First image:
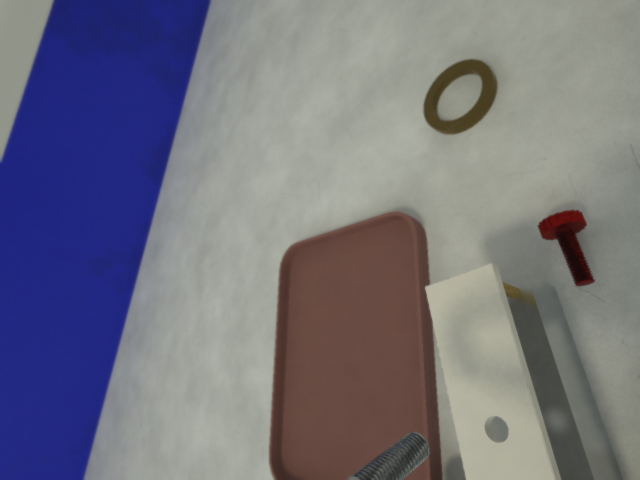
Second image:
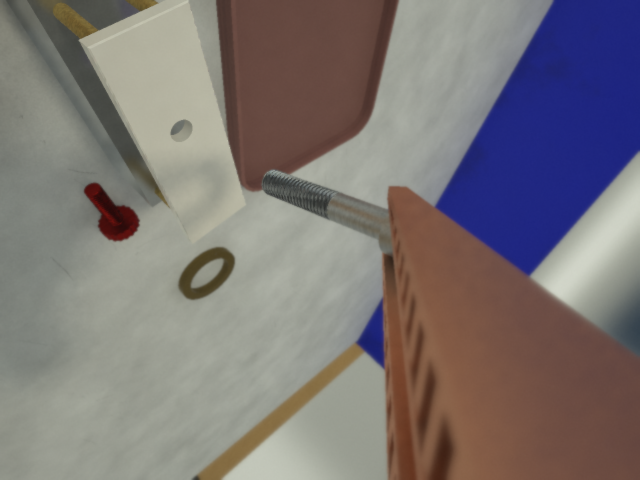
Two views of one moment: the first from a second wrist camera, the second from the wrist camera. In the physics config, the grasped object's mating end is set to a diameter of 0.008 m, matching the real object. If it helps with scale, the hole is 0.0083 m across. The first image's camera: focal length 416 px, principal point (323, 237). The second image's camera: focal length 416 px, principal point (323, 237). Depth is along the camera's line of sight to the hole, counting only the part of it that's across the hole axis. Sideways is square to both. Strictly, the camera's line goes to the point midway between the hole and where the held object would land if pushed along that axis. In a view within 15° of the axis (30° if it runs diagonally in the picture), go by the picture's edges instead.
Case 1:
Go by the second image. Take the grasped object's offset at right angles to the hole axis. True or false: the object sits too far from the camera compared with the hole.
True

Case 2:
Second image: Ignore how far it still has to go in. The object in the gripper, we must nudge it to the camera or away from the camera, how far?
To the camera, 1 mm.

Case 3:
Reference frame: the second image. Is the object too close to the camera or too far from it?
Too far

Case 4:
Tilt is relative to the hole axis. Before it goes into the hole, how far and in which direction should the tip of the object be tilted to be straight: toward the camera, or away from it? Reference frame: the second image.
15° toward the camera

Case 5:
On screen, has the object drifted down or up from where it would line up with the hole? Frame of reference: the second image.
Up

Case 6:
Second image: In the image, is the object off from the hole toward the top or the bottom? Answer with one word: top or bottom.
top

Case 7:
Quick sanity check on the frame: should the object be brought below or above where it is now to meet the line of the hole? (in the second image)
Below

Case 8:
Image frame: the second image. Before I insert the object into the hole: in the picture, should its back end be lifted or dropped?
Dropped

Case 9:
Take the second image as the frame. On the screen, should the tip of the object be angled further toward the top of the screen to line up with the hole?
Yes

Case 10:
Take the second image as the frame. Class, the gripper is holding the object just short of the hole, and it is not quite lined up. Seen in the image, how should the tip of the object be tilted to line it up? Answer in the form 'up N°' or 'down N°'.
up 13°
